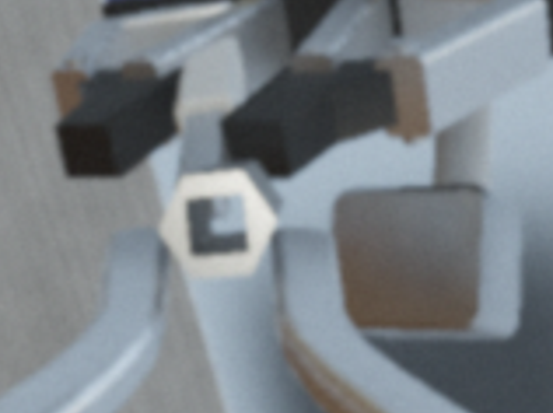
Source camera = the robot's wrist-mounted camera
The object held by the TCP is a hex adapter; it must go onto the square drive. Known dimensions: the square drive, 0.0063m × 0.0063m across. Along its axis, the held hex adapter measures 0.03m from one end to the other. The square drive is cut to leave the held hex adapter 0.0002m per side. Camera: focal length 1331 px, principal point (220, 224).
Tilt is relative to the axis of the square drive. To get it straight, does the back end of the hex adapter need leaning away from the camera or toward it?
Away from the camera

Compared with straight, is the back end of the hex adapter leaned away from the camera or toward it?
Toward the camera

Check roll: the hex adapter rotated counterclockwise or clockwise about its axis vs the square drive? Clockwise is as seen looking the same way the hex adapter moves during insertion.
clockwise

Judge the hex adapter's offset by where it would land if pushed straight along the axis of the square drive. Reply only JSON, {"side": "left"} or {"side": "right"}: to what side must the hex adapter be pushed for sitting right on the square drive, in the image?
{"side": "left"}

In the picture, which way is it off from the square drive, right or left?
right

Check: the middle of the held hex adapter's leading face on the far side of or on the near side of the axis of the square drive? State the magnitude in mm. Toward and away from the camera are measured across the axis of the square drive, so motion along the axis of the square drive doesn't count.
near side, 1.0 mm
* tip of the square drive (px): (201, 204)
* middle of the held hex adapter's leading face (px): (235, 206)
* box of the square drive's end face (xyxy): [179, 183, 223, 224]
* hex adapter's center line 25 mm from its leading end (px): (220, 222)
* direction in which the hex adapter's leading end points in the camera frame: [0.08, -0.09, 0.99]
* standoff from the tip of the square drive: 2.5 mm
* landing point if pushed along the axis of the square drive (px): (235, 199)
